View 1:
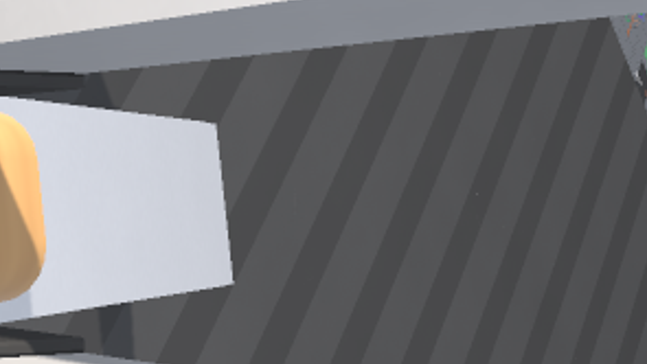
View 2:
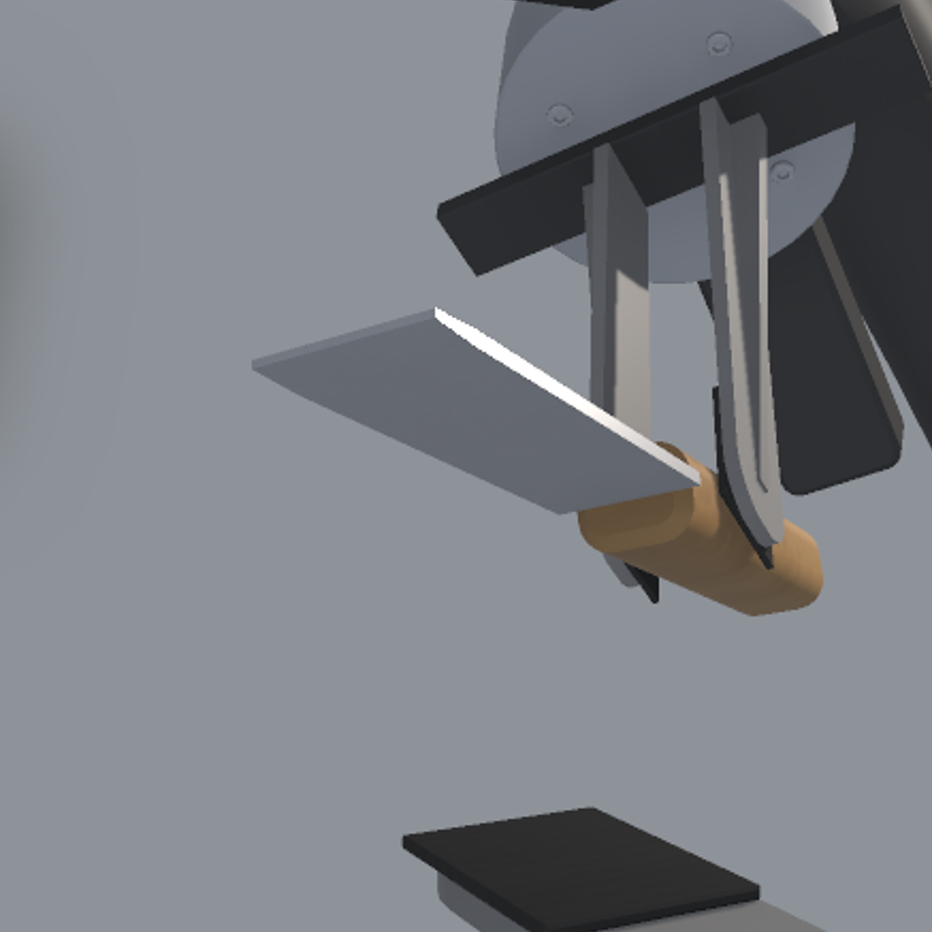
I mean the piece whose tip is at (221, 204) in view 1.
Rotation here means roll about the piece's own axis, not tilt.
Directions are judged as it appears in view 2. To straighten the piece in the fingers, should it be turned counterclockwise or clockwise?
counterclockwise
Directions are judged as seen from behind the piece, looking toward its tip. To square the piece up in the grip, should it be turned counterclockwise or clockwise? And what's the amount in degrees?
clockwise, 6 deg
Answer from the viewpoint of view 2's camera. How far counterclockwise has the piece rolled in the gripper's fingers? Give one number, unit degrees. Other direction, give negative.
-6
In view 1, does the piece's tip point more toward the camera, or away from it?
away
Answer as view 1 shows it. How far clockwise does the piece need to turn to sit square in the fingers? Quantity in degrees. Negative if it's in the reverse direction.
6
